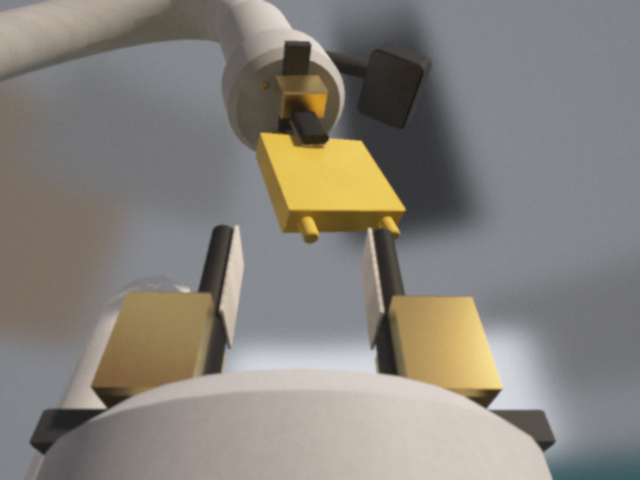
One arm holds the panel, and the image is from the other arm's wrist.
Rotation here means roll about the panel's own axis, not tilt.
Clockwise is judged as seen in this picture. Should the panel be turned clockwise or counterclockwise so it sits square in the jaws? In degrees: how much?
Counterclockwise, 8°
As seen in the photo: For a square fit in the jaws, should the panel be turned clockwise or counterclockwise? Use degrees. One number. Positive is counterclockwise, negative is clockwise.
+8
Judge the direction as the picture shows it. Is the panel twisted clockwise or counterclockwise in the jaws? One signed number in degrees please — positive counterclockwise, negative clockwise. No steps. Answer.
-8
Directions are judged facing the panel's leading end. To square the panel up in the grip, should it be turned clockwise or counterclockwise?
Counterclockwise
